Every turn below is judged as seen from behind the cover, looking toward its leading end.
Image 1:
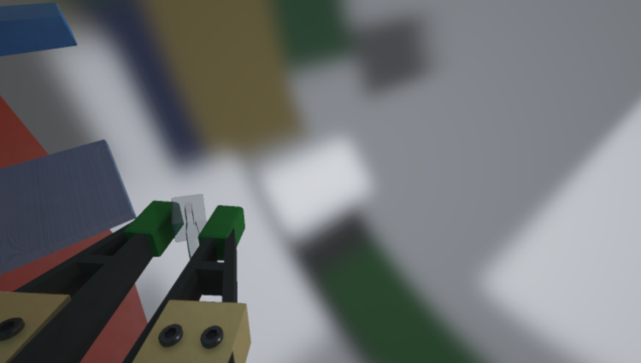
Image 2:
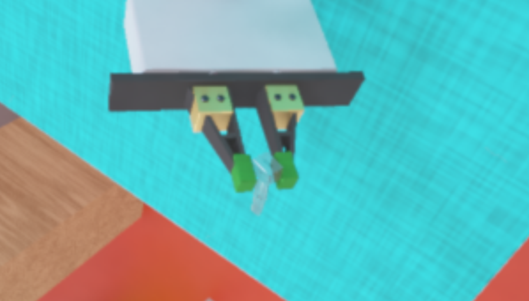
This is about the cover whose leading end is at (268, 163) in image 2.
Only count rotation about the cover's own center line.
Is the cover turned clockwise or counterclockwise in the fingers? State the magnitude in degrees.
clockwise, 25°
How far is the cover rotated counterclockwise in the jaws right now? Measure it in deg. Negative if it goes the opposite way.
-25
